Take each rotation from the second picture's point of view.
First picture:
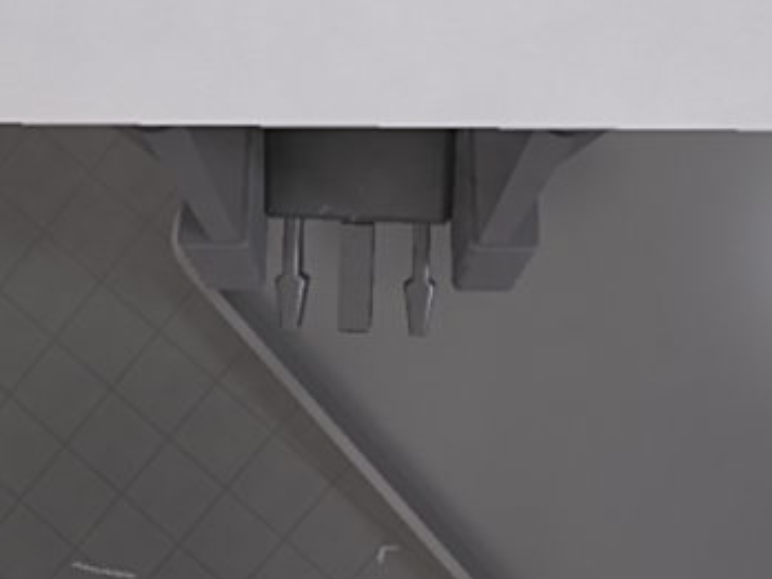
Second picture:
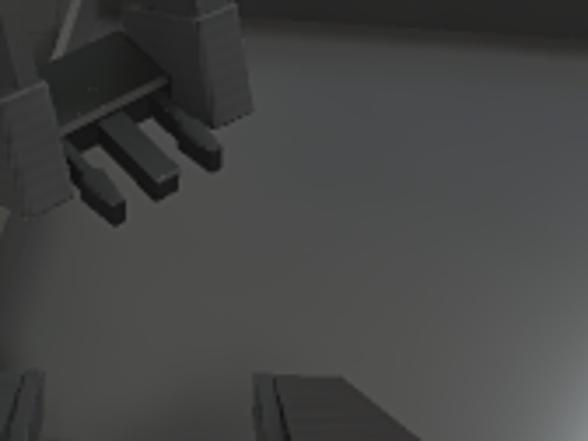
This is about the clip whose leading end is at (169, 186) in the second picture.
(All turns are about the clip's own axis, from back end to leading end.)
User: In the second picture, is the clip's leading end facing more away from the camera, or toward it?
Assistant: toward
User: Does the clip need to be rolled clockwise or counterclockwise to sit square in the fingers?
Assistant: clockwise
